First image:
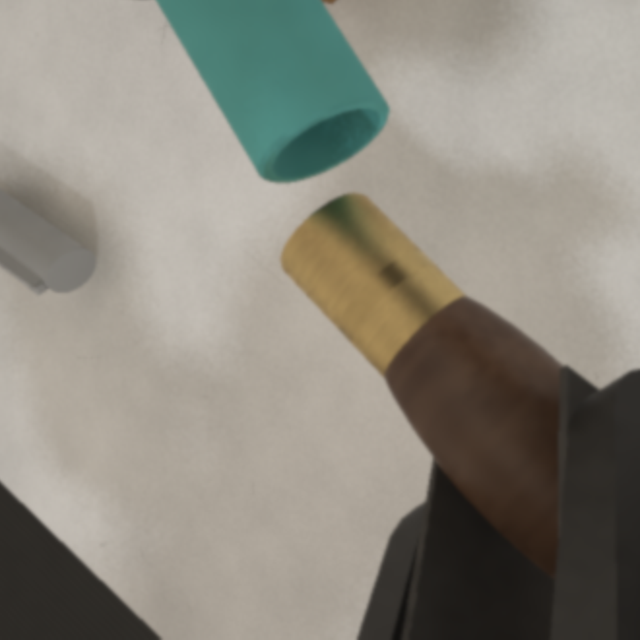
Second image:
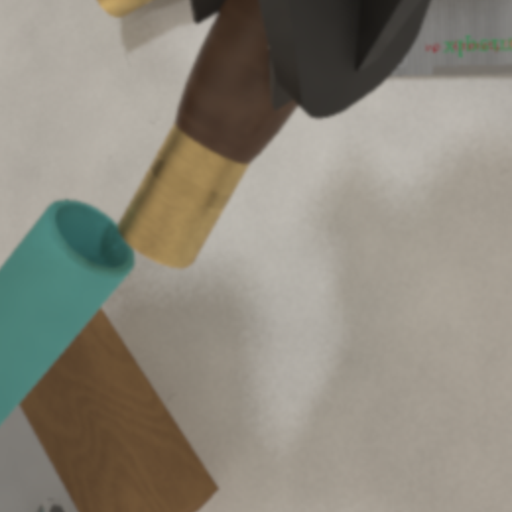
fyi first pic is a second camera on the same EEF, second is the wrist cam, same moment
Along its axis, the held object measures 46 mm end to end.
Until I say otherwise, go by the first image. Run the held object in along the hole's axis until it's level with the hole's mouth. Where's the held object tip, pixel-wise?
(296, 185)
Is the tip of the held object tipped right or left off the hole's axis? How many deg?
12 degrees left
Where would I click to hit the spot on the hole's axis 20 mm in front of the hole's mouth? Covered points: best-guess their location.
(434, 315)
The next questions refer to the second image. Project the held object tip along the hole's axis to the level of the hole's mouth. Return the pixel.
(129, 275)
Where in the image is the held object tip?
(154, 245)
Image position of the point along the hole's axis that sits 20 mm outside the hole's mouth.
(181, 126)
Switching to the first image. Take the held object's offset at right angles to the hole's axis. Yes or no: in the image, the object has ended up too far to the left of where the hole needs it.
Yes
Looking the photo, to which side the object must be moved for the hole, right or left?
Right
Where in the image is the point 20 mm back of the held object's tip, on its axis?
(458, 369)
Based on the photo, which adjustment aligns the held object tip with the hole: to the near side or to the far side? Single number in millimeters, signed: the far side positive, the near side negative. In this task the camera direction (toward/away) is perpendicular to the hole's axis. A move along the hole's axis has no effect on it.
-6
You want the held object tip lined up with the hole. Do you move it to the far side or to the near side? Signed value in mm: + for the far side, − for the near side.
-6
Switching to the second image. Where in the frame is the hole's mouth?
(92, 235)
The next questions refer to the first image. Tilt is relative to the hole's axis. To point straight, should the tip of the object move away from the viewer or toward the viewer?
toward
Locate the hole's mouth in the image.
(328, 144)
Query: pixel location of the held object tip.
(324, 230)
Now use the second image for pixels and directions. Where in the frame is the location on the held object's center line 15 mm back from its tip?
(210, 145)
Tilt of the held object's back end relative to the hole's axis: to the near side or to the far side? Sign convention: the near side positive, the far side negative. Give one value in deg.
-9
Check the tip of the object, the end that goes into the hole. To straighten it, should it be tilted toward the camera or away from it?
Away from it
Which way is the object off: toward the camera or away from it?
Toward the camera, 2 mm.
